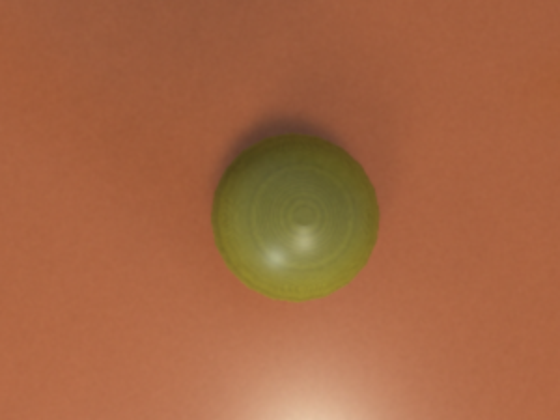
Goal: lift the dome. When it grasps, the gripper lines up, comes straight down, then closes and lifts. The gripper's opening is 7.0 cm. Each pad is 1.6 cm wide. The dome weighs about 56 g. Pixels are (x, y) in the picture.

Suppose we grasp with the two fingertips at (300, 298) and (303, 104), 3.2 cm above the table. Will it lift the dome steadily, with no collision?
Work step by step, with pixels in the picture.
Way in: clear.
The fingers overlap it by 0.3 cm from their tips.
They meet a corner or a slope.
That's too steep for friction to hold.
Answer: No
